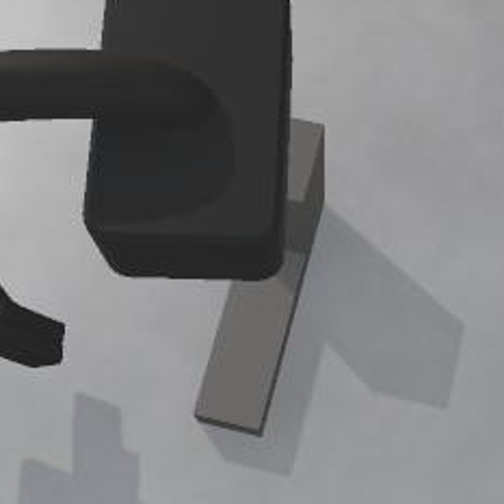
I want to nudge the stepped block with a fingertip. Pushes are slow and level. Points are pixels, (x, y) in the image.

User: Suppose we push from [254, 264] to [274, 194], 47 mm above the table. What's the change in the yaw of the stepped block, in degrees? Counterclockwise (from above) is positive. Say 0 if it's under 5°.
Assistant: 0
